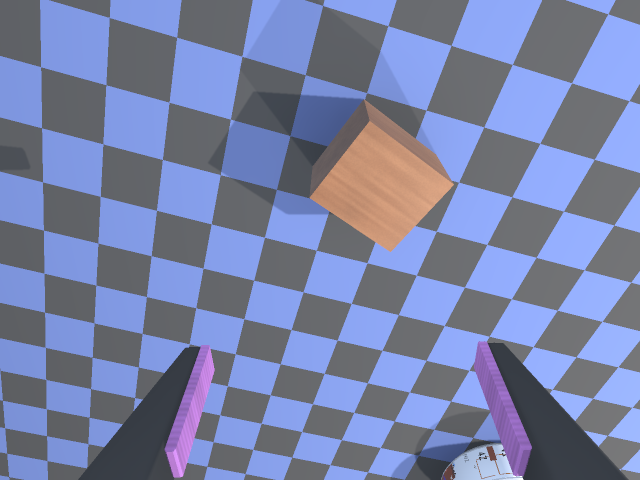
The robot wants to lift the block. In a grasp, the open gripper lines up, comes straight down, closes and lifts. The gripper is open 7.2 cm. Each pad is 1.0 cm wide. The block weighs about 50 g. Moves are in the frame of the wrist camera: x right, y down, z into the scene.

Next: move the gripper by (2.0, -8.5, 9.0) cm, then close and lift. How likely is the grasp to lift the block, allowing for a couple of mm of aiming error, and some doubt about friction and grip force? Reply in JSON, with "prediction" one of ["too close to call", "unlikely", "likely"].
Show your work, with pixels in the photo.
Open fingertips: (298, 128) and (453, 123)
Their height above the table: 1.7 cm
Way in: clear.
The fingers overlap it by 2.4 cm from their tips.
They meet a corner or a slope.
That's too steep for friction to hold.
Answer: {"prediction": "unlikely"}

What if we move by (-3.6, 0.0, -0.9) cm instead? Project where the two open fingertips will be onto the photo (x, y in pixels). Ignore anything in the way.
(64, 365) and (343, 362)

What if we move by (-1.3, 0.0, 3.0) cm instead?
(195, 334) and (407, 331)
